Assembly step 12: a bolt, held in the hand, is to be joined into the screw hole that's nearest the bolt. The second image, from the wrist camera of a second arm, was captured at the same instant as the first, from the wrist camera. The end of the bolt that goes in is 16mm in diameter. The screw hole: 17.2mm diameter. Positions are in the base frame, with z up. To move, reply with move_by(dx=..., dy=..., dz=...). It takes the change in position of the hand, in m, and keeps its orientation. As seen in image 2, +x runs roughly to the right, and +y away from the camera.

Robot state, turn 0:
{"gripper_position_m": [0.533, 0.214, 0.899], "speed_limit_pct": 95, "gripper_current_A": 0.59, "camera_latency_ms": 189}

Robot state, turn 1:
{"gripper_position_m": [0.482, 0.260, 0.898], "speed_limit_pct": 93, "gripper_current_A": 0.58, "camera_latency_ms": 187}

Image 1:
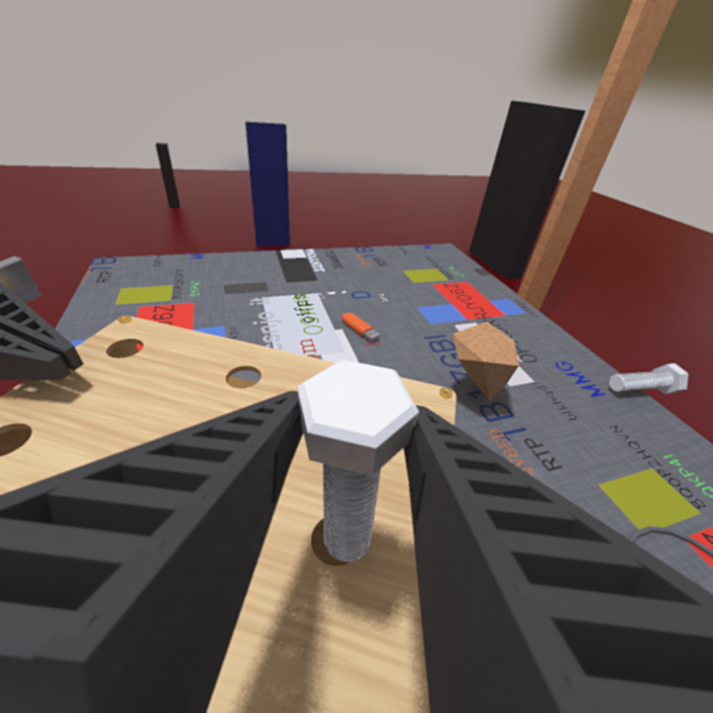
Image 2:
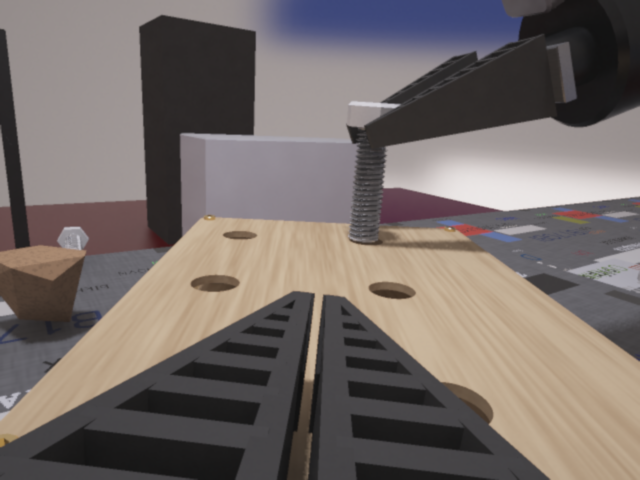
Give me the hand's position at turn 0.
[0.533, 0.214, 0.899]
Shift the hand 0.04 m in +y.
move_by(dx=0.000, dy=0.040, dz=0.000)
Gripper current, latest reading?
0.58 A
